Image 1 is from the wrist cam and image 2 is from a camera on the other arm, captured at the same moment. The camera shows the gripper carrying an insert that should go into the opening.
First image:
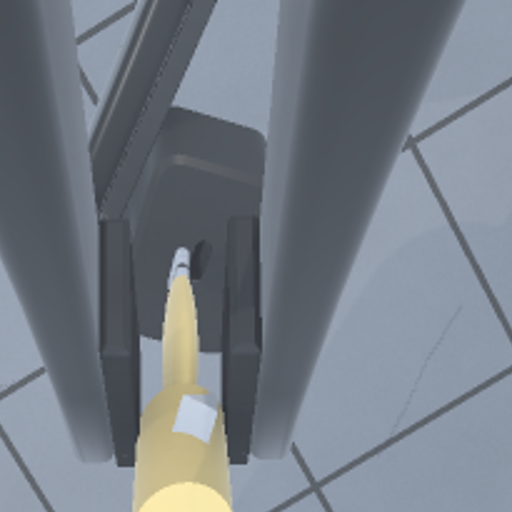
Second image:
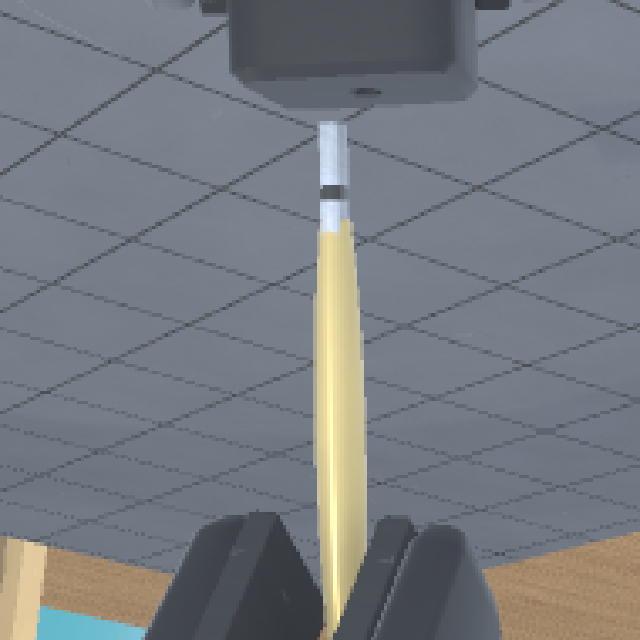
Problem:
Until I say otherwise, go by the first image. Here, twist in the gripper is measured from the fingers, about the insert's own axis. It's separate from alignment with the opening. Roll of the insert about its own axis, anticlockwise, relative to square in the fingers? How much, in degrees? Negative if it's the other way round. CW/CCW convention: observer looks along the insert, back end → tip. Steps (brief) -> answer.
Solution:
Across its tip, its midline runs from [172, 263] to [184, 266]
Square in the fingers, that would run from [172, 265] to [184, 264]
So it's rolled about 16° clockwise
Final answer: -16
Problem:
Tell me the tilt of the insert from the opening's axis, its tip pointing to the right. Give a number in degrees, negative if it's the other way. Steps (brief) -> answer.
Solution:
Tip at [178, 265]
30 mm back along its center line: [180, 419]
If it were straight, that would be at [193, 406]
The difference has a component of 13.8 px to the left
At about 12.69 px/mm, that's 13.8 / 12.69 = 1.1 mm
Its back end leans asin(1.1 / 30) = 2° that way, so its tip points to the right
Final answer: 2
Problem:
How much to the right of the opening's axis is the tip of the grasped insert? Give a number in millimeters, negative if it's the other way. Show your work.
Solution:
Tip at [178, 265], opening at [199, 261]
Gap along the axis ≈ 1.7 mm
Pushed straight in, it lands at [178, 258]
Its miss has a component of 20.9 px to the left
Scale that way ≈ 10.57 px/mm
Offset = 20.9 / 10.57 = 2.0 mm
Final answer: -2.0
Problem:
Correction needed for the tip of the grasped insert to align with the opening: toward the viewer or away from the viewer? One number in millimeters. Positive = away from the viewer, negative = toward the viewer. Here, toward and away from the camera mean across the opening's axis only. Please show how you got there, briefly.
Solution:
The first image: tip at [178, 265], opening at [199, 261]
The second image: tip at [333, 123], opening at [365, 92]
Let g be the gap along the axis, d the offset away from the first image's camera, and s the offset to the right in the first image
s ≈ -2.0 mm
In the first image it looks 0.1 mm out along the axis: 0.36 g + 0.93 d + 0.02 s = 0.1
In the second image it looks 1.7 mm out along the axis: 0.99 g + 0.09 d - 0.06 s = 1.7
Solving: g = 1.6 mm, d = -0.5 mm
Final answer: 0.5
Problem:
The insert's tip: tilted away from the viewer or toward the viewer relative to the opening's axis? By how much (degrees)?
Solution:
2° toward
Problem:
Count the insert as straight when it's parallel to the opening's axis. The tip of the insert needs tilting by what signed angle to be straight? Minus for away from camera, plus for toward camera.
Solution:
-2°
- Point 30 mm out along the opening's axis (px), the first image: [217, 400]
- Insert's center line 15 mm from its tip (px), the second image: [339, 381]
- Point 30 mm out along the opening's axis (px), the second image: [384, 610]
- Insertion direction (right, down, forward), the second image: [-0.04, -1.00, -0.02]
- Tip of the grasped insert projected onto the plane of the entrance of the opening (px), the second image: [331, 94]
